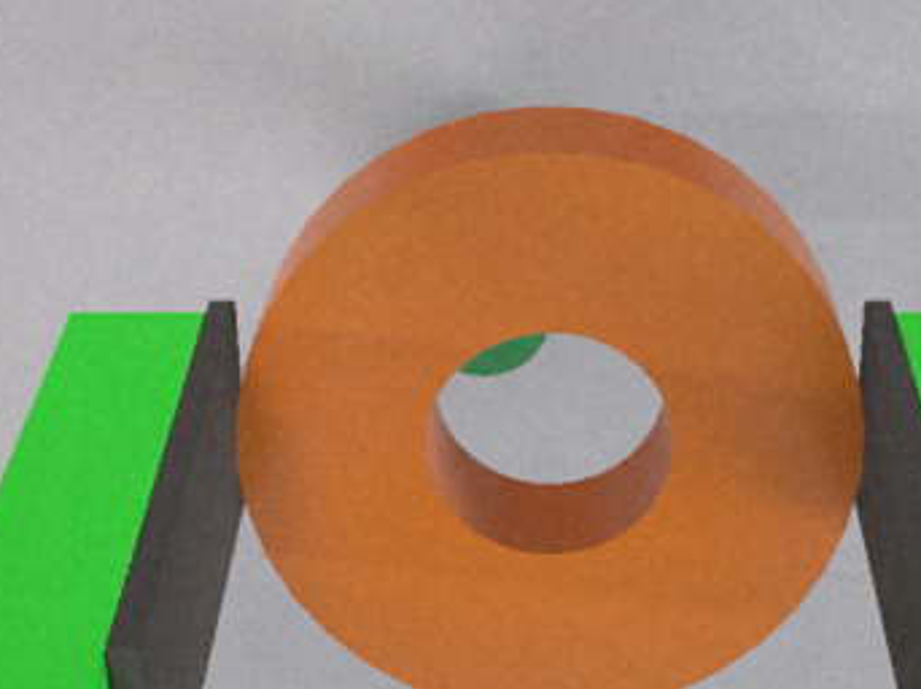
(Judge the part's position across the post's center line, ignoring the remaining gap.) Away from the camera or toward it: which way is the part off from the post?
toward
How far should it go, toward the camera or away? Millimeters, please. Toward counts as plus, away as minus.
-6.5 mm
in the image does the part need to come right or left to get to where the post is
left
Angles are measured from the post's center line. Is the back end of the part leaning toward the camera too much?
No
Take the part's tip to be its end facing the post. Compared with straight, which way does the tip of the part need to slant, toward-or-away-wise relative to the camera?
Away from the camera
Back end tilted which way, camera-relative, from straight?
Away from the camera.
